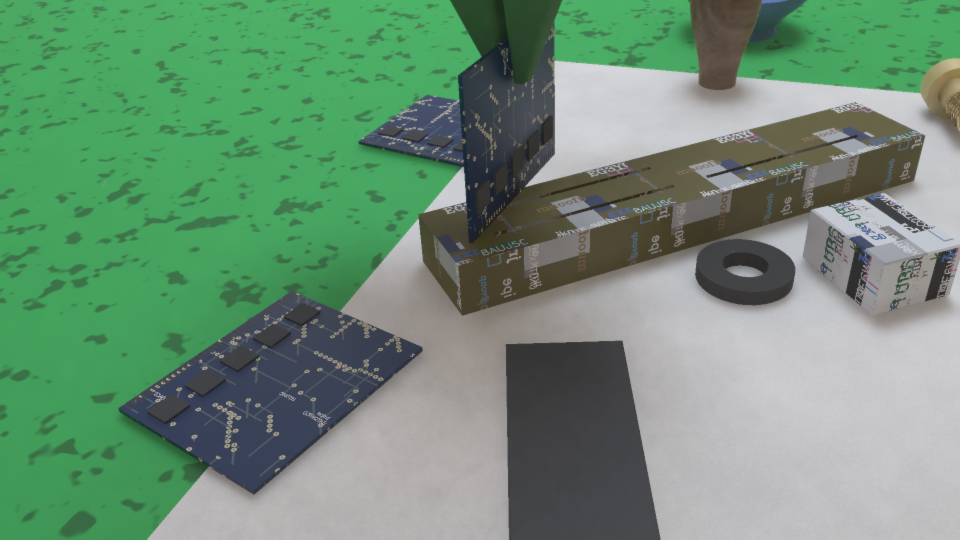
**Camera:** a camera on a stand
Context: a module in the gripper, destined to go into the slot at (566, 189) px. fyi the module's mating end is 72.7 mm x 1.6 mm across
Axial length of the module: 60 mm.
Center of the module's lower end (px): [515, 195]
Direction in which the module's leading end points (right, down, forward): [0.05, 0.83, 0.55]
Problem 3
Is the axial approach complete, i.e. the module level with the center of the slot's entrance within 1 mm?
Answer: Yes
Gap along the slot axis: 0.2 mm
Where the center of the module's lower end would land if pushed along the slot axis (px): [515, 195]
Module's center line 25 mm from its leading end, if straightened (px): [513, 133]
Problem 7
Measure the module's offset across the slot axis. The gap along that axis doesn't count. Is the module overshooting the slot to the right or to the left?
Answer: left
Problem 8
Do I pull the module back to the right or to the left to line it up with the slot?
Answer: right
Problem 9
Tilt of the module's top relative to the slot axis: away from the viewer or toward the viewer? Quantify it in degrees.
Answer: 0°
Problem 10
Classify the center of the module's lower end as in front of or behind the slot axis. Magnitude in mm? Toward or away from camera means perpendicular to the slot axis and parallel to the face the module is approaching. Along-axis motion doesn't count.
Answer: 3.7 mm in front
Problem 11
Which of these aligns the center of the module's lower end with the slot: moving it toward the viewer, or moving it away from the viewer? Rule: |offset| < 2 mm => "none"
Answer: Away
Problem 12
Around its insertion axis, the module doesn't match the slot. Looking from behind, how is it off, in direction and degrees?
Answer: Counter-clockwise by 40°
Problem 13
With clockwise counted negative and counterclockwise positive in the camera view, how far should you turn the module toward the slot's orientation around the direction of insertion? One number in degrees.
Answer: -40°
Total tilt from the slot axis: 0°
